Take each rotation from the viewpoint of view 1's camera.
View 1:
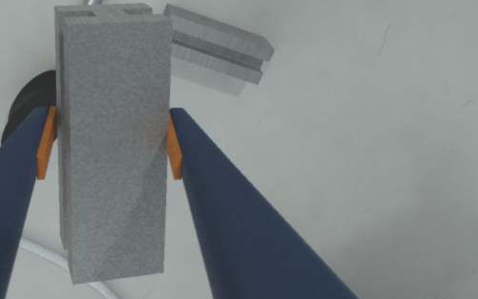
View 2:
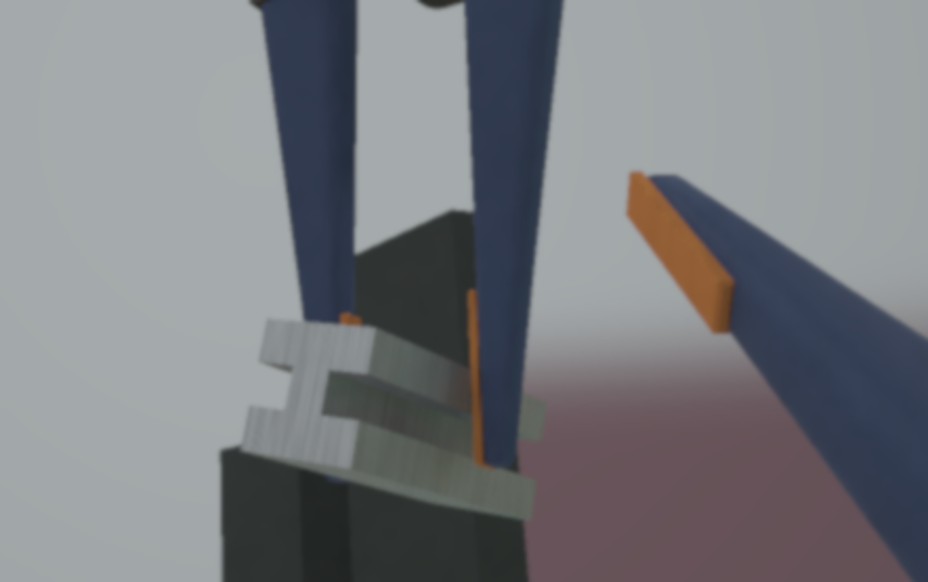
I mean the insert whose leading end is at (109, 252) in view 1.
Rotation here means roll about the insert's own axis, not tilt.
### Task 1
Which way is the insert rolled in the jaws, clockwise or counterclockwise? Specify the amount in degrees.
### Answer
counterclockwise, 12 deg
